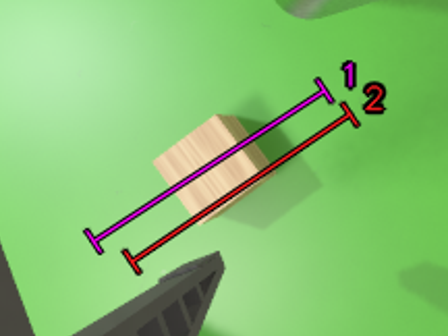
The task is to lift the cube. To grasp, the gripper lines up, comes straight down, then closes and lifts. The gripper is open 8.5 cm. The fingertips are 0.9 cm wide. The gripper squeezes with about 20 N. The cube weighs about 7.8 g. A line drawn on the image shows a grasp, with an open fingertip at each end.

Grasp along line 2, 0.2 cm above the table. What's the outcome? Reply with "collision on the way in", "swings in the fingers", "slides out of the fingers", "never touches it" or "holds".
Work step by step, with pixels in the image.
Open fingertips: (131, 261) and (349, 114)
Way in: clear.
The fingers overlap it by 2.1 cm from their tips.
Width at the pads: 2.3 cm
Once gripped, the pads press on it head-on.
Weight: about 7.8 g
Center of mass: (217, 167), 1.0 cm horizontally from the middle of where it's gripped
The pads can hold that.
Answer: holds
